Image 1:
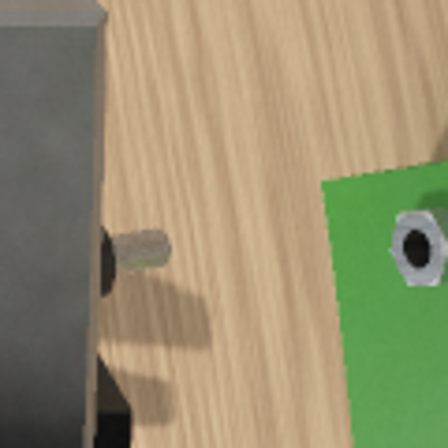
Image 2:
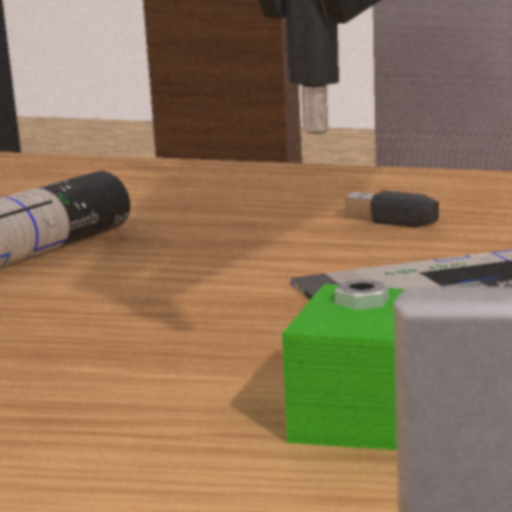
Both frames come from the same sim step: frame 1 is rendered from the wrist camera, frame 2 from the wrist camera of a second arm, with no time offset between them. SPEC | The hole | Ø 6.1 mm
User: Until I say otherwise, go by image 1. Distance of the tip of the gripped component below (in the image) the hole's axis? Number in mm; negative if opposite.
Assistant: -7.6

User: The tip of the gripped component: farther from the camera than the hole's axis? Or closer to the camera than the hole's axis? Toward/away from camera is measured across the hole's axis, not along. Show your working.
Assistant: Image 1: leading end at (163, 246), hole at (417, 249)
Image 2: leading end at (315, 133), hole at (361, 286)
Let g be the gap along the axis, d the offset away from image 1's camera, and s the offset downward in image 1
s ≈ -7.6 mm
In image 1 it looks 34.6 mm out along the axis: 0.72 g + 0.69 d + 0.02 s = 34.6
In image 2 it looks 33.4 mm out along the axis: 0.95 g - 0.29 d - 0.04 s = 33.4
Solving: g = 38.1 mm, d = 10.6 mm
Final answer: farther

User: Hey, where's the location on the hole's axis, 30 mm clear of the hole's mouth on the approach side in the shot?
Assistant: (262, 284)

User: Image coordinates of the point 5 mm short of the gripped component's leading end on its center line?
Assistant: (133, 252)

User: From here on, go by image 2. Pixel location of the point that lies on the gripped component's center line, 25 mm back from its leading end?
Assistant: (311, 13)

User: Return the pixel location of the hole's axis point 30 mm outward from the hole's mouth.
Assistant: (358, 160)

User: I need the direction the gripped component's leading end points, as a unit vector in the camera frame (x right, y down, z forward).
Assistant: [-0.03, 0.93, 0.36]

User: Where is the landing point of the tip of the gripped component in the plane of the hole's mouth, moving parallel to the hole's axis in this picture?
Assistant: (321, 299)

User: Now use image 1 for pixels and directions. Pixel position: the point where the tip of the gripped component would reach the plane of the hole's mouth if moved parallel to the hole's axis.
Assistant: (363, 210)
